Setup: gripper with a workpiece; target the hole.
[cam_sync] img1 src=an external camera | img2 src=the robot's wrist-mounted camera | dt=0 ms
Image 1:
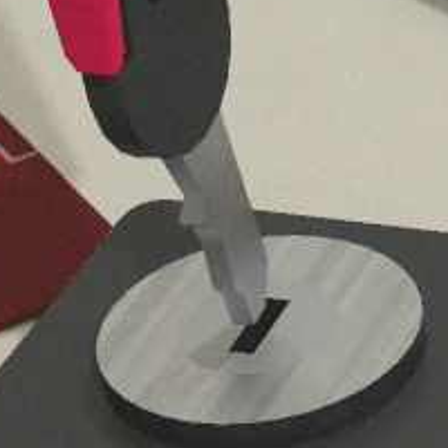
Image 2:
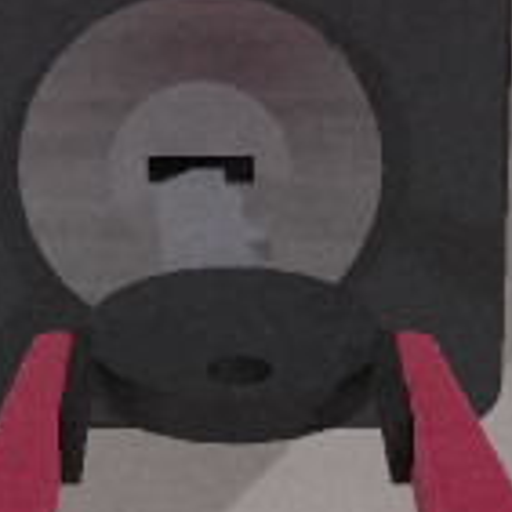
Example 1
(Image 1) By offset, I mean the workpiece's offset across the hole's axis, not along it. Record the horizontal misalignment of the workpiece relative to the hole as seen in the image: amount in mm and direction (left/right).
0.8 mm left

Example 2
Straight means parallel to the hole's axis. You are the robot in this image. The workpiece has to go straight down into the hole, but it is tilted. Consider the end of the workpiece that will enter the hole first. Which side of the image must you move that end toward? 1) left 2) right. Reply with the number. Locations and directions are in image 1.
1

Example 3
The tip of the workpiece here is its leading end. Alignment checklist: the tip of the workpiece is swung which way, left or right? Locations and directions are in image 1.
right
